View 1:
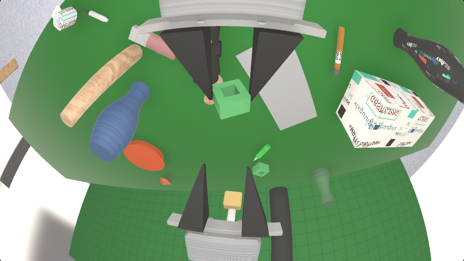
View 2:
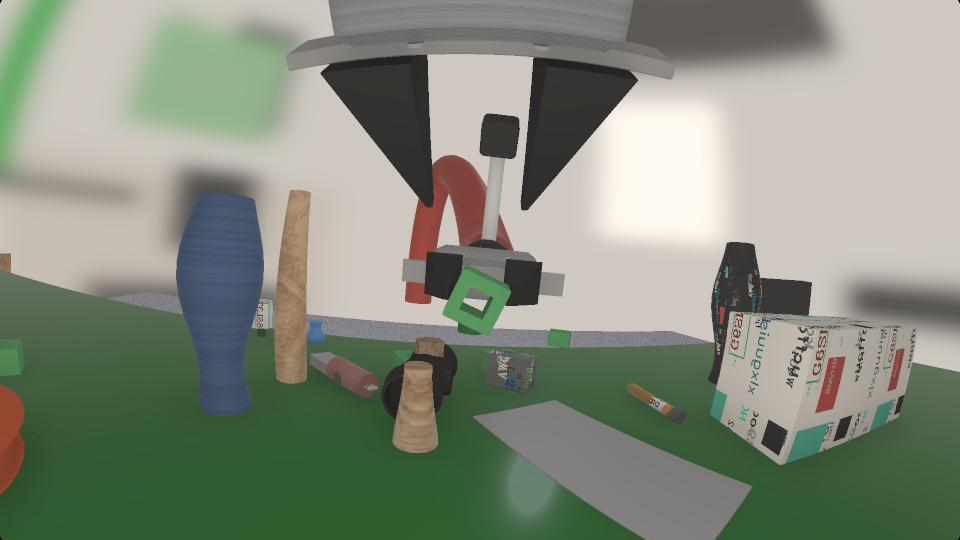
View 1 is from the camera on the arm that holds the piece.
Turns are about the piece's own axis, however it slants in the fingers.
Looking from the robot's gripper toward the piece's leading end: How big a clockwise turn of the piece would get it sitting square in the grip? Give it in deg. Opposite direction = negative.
+21
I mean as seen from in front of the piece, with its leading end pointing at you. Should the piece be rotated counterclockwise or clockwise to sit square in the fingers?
counterclockwise
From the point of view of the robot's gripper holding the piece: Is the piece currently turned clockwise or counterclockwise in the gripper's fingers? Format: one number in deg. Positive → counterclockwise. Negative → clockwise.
+21
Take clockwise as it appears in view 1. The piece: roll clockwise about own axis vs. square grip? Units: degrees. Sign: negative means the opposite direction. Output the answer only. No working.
-21
